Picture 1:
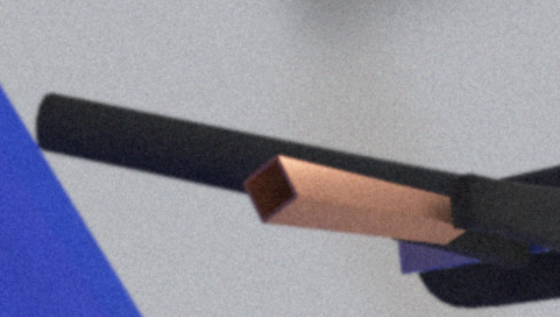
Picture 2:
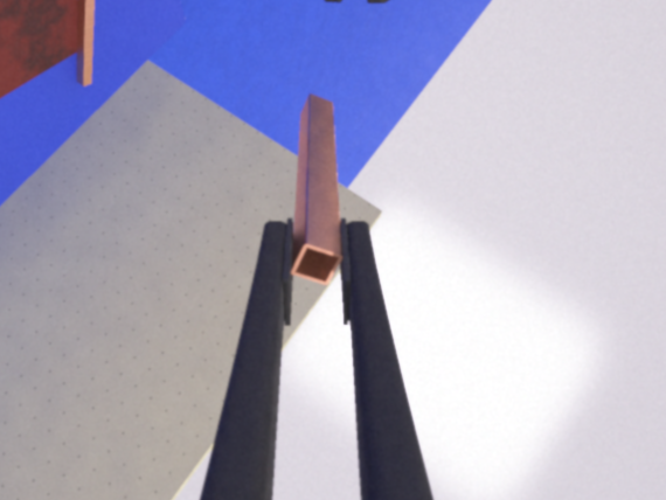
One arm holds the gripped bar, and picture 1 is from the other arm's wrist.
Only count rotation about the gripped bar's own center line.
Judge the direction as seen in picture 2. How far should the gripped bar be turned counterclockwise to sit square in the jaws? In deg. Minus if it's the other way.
22.2

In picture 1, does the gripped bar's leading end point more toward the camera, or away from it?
toward

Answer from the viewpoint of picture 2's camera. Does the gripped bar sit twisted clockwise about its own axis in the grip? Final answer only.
yes

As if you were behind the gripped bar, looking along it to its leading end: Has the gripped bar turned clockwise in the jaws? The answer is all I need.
yes

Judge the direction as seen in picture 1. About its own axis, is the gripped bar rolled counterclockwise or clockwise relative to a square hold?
counterclockwise
